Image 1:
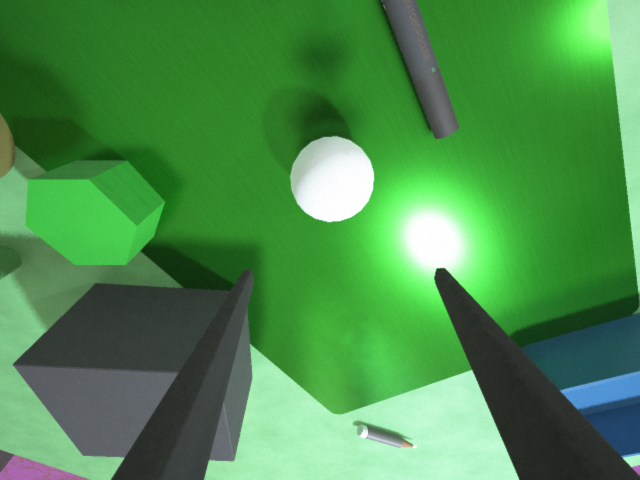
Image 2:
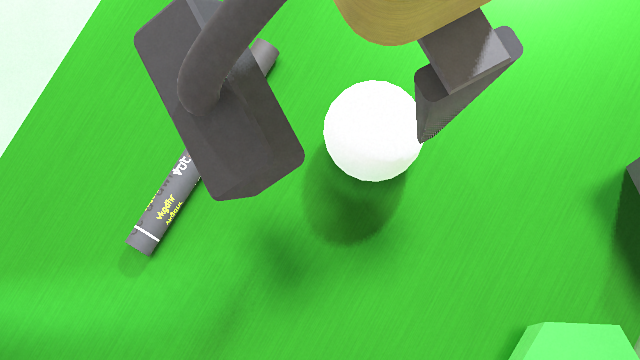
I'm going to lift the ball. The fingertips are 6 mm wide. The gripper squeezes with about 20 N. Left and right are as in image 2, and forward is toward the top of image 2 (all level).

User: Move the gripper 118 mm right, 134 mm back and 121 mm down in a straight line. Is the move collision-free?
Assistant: No.
